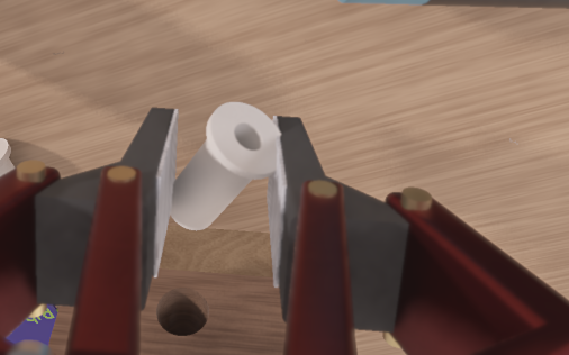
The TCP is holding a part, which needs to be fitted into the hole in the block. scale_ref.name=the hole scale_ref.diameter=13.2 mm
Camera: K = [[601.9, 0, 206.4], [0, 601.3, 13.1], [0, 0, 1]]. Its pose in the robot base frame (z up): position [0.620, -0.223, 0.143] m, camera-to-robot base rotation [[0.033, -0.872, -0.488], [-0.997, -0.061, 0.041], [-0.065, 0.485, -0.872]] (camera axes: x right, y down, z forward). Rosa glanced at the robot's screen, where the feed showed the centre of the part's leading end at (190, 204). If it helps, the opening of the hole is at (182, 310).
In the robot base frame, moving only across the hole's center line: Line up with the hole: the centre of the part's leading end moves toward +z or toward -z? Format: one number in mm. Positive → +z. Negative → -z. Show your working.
Move to the right ≈ -1.3 mm, along [0.00, -1.00, -0.07]
Move away from the viewer ≈ -3.6 mm, along [0.00, 0.07, -1.00]
z: -1.3 × -0.07 + -3.6 × -1.0 = 3.7 mm
=> 3.7

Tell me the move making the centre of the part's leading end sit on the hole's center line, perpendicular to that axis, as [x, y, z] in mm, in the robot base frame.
[0.0, 1.0, 3.7]

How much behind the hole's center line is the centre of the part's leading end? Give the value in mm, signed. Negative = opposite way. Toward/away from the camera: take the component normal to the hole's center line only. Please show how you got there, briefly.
Leading end at (190, 204), hole at (182, 310)
Gap along the axis ≈ 33.3 mm
Pushed straight in, it lands at (188, 298)
Its miss has a component of 12.9 px away from the viewer
Scale that way ≈ 3.61 px/mm
Offset = 12.9 / 3.61 = 3.6 mm
=> 3.6

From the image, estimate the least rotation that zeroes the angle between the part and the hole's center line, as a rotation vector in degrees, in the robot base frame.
[0, 10, 24]

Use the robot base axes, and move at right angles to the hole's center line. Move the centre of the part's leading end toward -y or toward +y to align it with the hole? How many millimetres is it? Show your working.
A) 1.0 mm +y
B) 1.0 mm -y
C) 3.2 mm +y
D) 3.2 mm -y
Move to the right ≈ -1.3 mm, along [0.00, -1.00, -0.07]
Move away from the viewer ≈ -3.6 mm, along [0.00, 0.07, -1.00]
y: -1.3 × -1.0 + -3.6 × 0.07 = 1.0 mm
=> A

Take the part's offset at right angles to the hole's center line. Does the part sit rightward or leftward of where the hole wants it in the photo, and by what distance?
Rightward, 1.3 mm

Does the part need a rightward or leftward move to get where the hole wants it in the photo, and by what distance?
Leftward, 1.3 mm

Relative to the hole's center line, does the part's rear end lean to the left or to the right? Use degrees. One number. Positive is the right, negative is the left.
23

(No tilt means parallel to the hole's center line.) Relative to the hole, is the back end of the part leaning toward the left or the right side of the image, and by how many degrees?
Toward the right side, 23 degrees

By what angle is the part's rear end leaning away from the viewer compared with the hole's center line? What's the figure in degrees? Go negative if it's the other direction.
-13

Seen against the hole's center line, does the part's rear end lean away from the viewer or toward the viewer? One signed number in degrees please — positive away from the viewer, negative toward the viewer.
-13

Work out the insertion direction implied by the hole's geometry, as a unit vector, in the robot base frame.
[-1.00, 0.00, 0.00]
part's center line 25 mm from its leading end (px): (241, 144)
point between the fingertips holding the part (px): (223, 153)
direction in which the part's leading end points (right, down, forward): [-0.42, 0.67, 0.60]
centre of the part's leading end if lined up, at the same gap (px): (184, 216)
